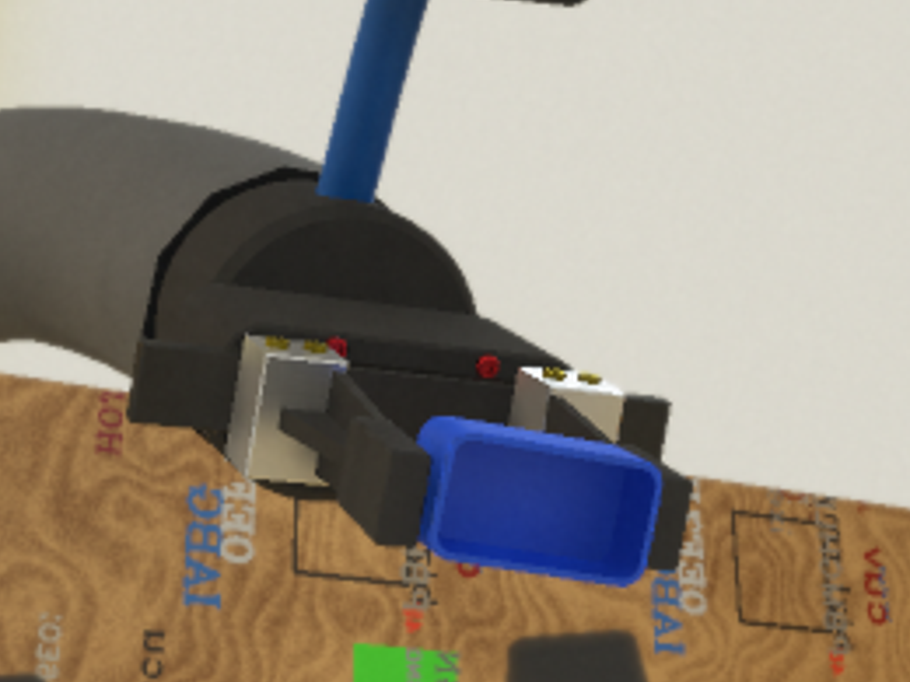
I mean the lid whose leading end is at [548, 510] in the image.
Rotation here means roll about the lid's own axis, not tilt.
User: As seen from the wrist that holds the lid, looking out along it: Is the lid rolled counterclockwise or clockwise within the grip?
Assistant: Counterclockwise

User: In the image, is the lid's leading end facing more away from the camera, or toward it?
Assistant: Toward
